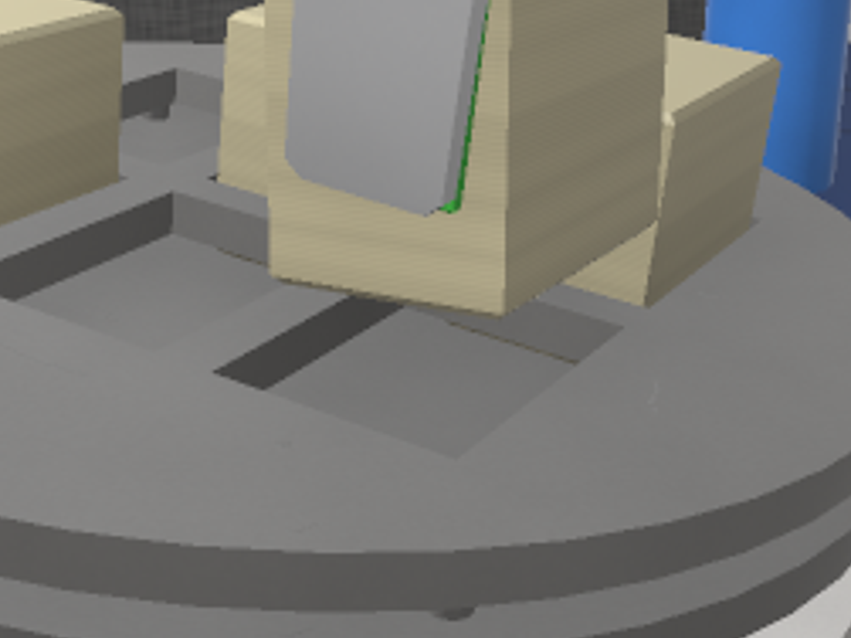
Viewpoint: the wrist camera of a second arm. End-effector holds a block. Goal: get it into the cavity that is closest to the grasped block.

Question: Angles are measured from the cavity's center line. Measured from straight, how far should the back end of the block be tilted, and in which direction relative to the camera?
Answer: 4.8°, toward the camera
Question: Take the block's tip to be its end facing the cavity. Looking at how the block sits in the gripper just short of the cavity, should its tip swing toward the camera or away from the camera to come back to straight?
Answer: Its tip should swing 4.8° away from the camera.
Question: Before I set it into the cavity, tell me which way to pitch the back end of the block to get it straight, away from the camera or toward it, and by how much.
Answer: Toward the camera by 4.8°
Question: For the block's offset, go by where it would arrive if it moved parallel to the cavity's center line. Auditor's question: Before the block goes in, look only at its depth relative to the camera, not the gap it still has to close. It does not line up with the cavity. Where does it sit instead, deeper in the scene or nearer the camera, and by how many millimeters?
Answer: Deeper in the scene, 3 mm
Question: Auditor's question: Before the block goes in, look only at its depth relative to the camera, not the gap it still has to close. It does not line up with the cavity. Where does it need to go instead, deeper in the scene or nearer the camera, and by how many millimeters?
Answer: Nearer the camera, 3 mm
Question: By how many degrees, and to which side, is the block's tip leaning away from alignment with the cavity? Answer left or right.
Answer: 6.1 degrees, right
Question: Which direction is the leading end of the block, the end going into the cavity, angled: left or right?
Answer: right
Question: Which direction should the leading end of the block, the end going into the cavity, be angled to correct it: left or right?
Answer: left
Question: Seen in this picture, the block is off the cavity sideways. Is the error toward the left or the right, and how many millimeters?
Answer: Toward the right, 3 mm
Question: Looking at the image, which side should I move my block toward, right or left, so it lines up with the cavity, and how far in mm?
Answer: Left, 3 mm
